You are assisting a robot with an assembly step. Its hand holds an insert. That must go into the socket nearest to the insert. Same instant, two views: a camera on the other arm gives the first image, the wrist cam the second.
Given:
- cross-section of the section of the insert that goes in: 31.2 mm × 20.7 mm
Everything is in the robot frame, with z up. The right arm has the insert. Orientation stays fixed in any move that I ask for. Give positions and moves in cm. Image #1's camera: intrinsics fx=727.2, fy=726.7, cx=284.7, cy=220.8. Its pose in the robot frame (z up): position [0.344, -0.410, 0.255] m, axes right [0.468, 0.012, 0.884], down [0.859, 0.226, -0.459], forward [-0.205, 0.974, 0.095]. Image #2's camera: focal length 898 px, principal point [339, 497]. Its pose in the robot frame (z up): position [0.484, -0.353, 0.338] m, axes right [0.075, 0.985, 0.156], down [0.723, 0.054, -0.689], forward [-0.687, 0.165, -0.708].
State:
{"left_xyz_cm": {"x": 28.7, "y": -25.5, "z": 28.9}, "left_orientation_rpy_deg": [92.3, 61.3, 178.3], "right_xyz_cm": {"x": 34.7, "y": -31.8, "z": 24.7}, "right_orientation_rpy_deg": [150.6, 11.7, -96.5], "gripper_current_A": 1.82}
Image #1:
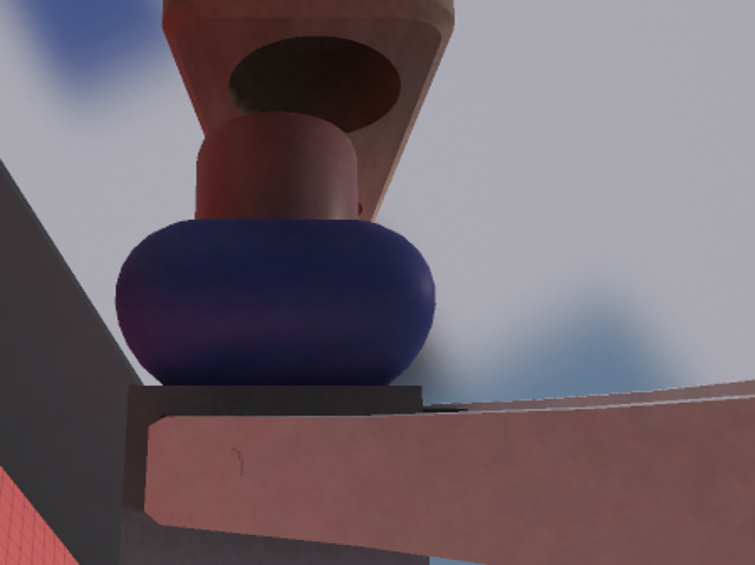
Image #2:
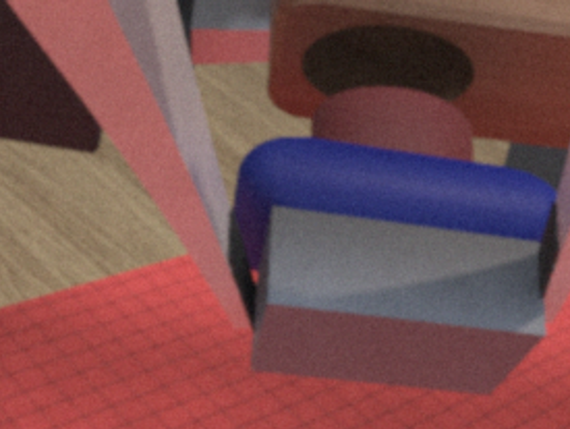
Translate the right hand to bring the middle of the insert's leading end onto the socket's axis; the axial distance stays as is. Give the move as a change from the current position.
{"x": 0.2, "y": -0.2, "z": 0.4}
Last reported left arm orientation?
[92.3, 61.3, 178.3]
